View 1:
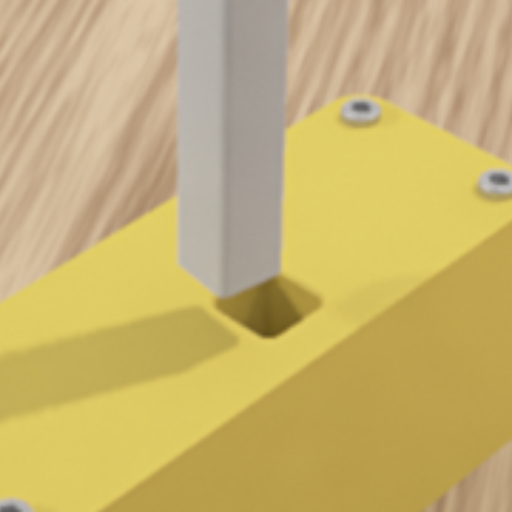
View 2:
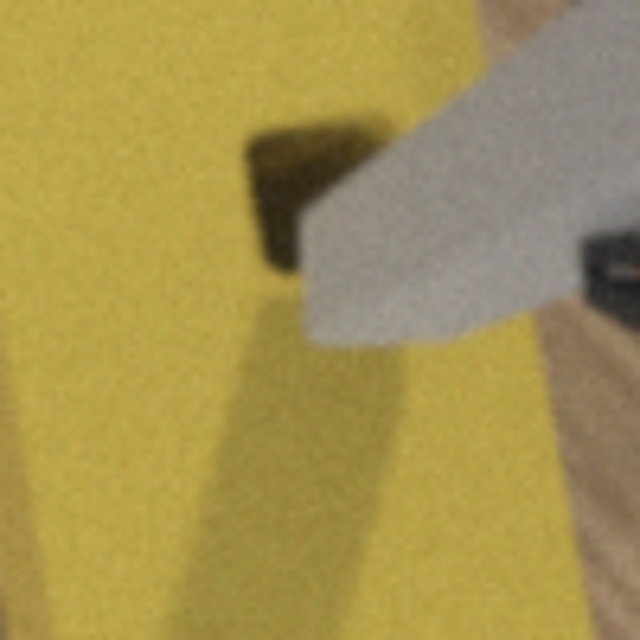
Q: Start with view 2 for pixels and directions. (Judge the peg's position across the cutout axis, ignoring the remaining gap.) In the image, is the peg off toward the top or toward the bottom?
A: Bottom
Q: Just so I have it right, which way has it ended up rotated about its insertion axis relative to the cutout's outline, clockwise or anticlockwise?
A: Clockwise
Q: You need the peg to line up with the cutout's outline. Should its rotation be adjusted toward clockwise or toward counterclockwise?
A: It should be adjusted toward counterclockwise.
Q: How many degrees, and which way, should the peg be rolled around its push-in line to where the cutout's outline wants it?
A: 8° counterclockwise.
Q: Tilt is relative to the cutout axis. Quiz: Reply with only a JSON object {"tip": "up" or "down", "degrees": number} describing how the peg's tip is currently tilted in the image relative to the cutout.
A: {"tip": "down", "degrees": 3}
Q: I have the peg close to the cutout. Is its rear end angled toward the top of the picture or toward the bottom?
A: Top
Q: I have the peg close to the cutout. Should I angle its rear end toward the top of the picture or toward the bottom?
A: Bottom
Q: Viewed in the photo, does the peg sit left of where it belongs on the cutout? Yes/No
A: No
